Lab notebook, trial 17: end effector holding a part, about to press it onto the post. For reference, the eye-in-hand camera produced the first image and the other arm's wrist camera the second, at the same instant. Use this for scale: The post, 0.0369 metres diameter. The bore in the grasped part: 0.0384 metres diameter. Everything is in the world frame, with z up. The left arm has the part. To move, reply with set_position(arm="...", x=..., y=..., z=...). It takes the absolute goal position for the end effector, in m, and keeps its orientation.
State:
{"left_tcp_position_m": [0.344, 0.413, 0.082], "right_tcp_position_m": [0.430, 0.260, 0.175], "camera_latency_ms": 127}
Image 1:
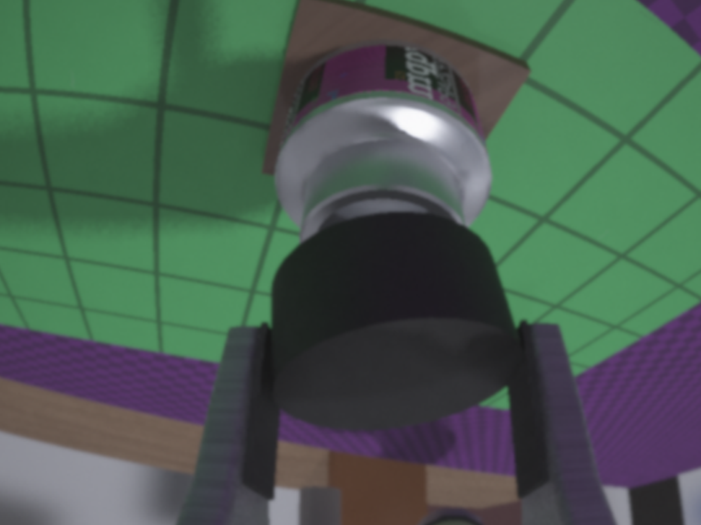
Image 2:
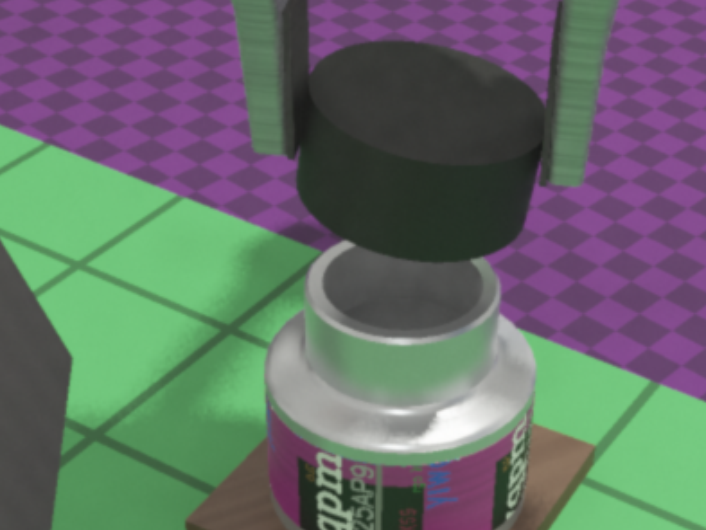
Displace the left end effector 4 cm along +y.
set_position(arm="left", x=0.344, y=0.453, z=0.082)
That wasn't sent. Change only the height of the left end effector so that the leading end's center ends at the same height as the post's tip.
set_position(arm="left", x=0.344, y=0.413, z=0.067)
